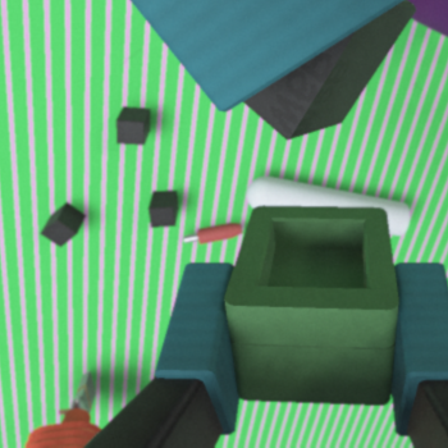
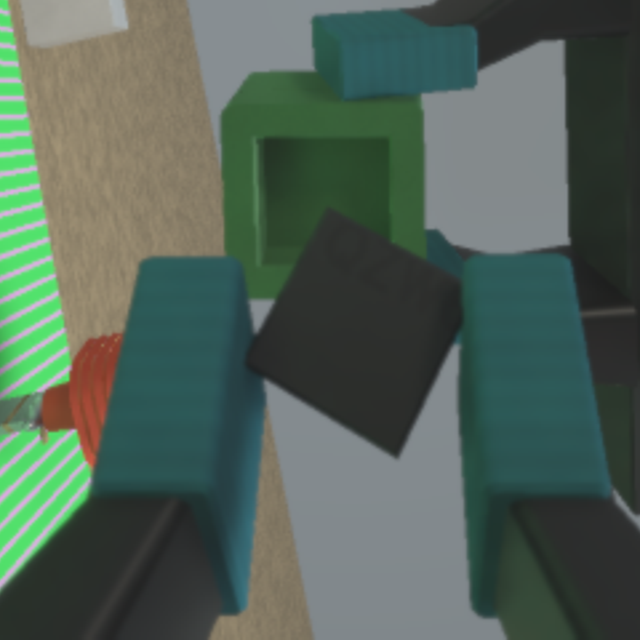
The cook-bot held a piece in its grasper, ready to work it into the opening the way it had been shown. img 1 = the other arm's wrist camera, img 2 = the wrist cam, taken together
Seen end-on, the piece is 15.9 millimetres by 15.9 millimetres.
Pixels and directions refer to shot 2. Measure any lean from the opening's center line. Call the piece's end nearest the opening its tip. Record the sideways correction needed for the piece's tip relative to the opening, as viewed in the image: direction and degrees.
Left, 4°

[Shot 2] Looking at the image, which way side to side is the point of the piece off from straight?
Right

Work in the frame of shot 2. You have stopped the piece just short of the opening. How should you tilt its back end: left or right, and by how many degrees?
Right, 4°

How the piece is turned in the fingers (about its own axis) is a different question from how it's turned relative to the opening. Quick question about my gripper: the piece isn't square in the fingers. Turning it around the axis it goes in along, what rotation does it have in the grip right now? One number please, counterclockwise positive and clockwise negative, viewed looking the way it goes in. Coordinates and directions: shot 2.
-29°

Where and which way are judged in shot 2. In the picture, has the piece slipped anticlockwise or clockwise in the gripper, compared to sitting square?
clockwise

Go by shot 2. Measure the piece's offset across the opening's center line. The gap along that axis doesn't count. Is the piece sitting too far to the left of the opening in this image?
No

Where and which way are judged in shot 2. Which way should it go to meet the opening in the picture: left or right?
Left

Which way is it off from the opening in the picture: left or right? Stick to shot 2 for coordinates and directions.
Right

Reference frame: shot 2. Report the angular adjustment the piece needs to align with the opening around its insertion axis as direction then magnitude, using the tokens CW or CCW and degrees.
CCW 29

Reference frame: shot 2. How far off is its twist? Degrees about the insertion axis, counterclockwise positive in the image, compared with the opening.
-29

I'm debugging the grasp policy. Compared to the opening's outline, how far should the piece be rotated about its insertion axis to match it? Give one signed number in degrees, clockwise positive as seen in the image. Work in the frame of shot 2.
-29°

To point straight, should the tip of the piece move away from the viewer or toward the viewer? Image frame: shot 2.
toward

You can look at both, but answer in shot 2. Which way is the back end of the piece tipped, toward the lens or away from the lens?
Toward the lens

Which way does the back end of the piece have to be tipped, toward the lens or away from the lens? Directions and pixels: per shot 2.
Away from the lens

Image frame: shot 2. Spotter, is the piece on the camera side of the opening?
No
